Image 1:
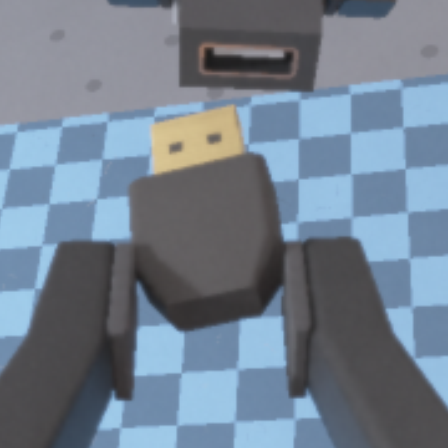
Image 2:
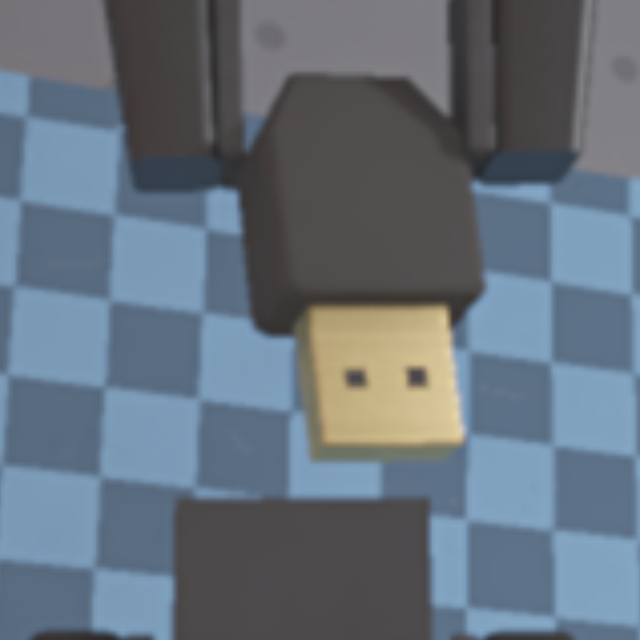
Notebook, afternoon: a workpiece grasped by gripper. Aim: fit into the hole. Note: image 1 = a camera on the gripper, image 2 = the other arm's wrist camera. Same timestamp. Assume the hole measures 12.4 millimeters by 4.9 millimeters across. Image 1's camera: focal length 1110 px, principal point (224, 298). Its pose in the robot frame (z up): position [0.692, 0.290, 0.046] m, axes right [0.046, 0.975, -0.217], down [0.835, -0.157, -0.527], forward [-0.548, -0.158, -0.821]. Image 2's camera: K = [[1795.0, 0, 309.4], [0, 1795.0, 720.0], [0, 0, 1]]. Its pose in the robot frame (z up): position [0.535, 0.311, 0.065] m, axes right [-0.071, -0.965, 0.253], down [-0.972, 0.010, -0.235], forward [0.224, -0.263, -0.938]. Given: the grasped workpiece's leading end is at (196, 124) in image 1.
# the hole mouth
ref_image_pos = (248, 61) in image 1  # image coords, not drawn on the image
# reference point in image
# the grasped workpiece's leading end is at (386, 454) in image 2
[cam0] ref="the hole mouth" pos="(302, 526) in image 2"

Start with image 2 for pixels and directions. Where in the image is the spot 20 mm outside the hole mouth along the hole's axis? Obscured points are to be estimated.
(303, 297)
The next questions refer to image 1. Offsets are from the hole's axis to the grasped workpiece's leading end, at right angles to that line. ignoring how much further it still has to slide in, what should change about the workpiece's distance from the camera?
make it closer
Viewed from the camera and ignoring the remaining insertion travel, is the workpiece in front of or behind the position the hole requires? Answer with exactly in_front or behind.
behind
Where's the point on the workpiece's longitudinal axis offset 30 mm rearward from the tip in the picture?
(214, 298)
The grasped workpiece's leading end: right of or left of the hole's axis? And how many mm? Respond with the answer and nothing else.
Left, 6.9 mm
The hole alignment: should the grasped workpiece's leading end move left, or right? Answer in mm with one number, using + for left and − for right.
-6.9
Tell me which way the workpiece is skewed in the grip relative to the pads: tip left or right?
Left
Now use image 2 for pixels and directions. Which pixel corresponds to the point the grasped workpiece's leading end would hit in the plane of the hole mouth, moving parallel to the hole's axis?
(387, 546)
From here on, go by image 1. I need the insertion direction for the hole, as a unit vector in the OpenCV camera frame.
[0.03, -0.86, 0.51]
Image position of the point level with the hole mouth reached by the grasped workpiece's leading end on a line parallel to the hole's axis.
(198, 80)
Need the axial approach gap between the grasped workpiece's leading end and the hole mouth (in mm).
8.1 mm
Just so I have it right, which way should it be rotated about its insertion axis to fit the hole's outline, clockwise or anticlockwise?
Clockwise
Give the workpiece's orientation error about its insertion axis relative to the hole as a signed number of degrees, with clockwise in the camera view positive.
-16°
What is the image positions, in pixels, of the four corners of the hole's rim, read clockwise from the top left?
(203, 46), (294, 50), (291, 75), (203, 71)
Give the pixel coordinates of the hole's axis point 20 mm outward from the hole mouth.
(245, 177)
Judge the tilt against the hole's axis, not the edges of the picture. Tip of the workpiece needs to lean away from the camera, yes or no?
No
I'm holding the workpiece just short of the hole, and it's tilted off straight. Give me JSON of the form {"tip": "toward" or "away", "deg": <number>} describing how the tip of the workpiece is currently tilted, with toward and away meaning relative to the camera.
{"tip": "away", "deg": 7}
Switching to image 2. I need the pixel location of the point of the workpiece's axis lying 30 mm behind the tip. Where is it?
(344, 113)
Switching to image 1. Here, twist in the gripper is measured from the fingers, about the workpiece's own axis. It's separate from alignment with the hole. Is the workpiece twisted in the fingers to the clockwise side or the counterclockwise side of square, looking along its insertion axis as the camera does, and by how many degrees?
the counterclockwise side, 14 degrees
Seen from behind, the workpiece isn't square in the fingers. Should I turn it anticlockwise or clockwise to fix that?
clockwise
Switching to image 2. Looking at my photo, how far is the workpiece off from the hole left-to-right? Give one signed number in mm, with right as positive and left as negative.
+6.7 mm
